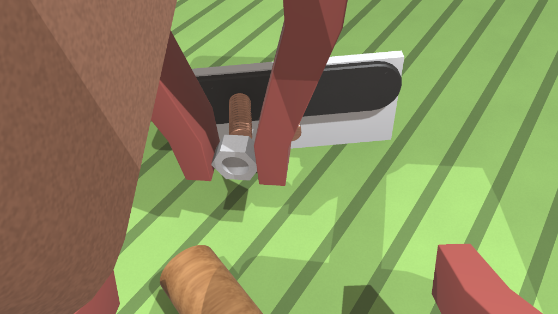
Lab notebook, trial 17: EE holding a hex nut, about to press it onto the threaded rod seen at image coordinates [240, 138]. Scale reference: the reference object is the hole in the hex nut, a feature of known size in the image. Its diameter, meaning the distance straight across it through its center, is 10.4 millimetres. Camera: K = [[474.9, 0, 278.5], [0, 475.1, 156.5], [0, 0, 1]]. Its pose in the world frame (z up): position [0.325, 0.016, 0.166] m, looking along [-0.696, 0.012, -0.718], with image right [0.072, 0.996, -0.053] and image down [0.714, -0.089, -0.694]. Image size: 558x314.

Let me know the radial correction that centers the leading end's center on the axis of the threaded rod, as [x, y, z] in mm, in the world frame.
[0.0, -0.1, -8.1]

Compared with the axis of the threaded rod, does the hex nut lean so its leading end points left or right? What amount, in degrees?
Right, 11°

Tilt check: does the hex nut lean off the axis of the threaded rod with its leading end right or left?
Right

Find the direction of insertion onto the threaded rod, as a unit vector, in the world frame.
[-1.00, 0.00, 0.00]

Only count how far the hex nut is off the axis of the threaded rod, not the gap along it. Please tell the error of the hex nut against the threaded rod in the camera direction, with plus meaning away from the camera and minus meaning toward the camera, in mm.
-8.1 mm

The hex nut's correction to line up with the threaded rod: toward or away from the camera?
Away

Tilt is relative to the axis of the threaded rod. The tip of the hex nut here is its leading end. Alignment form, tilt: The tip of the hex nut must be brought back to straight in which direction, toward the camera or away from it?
The tip must be brought back 4° away from the camera.

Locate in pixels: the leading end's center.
(239,149)

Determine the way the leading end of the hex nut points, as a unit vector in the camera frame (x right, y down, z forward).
[0.12, -0.75, 0.65]

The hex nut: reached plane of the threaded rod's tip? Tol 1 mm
No

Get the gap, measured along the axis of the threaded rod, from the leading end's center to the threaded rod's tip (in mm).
14.7 mm

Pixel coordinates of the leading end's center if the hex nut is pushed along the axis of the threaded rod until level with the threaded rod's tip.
(238,123)

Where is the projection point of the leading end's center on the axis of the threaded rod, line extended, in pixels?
(241,163)

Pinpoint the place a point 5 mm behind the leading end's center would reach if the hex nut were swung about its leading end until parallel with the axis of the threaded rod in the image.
(239,158)
